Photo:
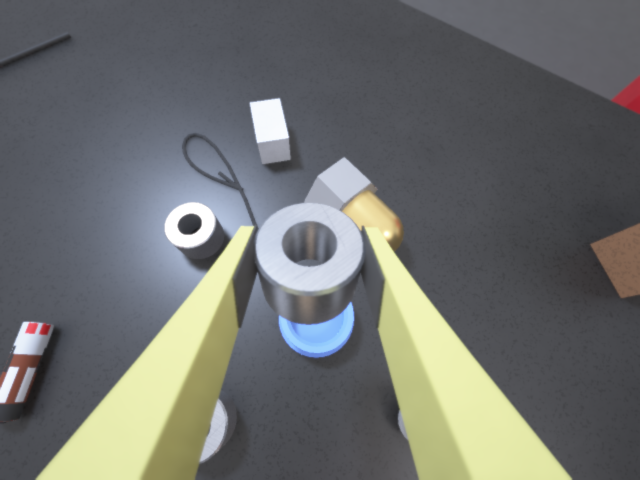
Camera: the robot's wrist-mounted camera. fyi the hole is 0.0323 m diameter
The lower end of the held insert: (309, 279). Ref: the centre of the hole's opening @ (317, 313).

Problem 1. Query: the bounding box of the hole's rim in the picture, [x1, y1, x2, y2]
[289, 286, 344, 342]
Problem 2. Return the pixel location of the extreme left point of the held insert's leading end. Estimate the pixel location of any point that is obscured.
(262, 278)
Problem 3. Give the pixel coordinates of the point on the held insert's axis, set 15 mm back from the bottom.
(309, 255)
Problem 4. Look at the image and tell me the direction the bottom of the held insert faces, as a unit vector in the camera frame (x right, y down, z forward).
[-0.03, 0.58, 0.81]
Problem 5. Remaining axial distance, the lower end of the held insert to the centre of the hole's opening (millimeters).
Unclear from nearly end-on: roughly 67 to 87 mm. A look from the side would settle it.
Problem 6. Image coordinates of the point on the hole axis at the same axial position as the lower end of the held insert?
(323, 278)
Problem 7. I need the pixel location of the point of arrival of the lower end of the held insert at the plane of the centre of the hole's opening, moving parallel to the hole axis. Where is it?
(308, 314)
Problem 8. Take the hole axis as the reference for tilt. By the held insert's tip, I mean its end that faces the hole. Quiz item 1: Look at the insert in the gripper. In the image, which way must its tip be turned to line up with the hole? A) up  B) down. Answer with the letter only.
A
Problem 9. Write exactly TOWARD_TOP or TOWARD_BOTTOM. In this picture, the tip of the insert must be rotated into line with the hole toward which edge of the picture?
TOWARD_TOP
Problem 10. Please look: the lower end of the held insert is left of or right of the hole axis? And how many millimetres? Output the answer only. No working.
5 mm left
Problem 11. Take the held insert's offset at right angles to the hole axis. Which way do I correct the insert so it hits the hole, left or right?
right
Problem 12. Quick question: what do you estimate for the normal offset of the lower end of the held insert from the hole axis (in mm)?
5
